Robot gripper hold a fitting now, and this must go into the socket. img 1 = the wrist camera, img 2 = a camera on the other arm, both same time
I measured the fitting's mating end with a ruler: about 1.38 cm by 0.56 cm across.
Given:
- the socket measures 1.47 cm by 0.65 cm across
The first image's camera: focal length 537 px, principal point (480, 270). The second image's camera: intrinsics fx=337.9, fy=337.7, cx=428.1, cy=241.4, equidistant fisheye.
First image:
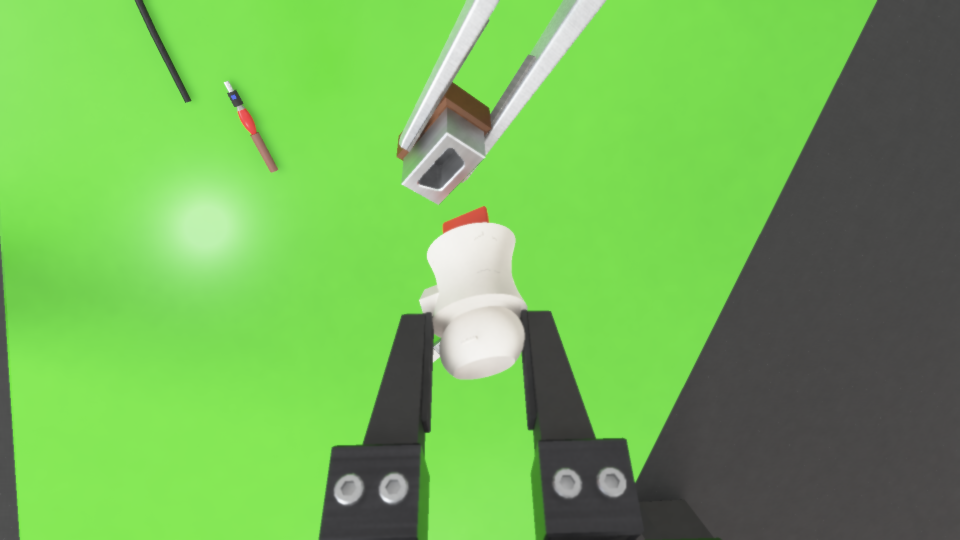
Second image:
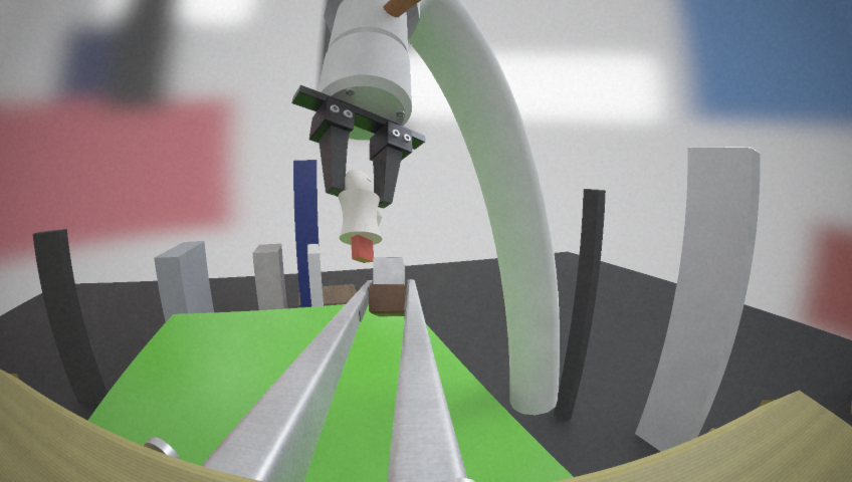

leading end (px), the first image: (467, 219)
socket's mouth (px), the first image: (442, 172)
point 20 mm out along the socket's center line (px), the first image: (441, 225)
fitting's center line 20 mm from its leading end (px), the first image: (474, 277)
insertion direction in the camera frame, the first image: [-0.04, -0.75, 0.66]
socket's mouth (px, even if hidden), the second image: (390, 262)
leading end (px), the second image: (362, 260)
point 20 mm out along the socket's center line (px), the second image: (390, 220)
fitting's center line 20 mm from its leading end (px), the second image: (360, 221)
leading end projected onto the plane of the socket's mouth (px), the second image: (362, 265)
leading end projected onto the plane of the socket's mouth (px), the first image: (467, 213)

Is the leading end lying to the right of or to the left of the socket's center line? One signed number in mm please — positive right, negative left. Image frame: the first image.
7

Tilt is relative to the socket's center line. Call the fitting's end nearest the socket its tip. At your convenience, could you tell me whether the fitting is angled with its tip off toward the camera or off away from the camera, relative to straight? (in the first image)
Toward

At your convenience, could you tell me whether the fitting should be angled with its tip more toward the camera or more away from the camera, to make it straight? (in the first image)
Away

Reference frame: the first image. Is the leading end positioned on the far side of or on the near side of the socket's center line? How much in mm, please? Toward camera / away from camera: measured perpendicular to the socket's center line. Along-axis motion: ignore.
15 mm to the far side

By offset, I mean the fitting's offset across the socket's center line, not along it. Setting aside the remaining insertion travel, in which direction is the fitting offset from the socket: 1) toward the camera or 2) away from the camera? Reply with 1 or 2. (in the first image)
2

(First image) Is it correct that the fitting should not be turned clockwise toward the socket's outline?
Yes

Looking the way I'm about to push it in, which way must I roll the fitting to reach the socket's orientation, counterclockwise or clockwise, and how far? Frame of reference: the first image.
Counterclockwise, 24°.

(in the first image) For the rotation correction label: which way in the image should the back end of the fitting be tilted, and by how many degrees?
Left, 3°

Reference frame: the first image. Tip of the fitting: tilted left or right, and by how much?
Left by 3°

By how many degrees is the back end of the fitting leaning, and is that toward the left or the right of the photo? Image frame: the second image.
5°, toward the left.

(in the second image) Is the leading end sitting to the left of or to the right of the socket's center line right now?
left
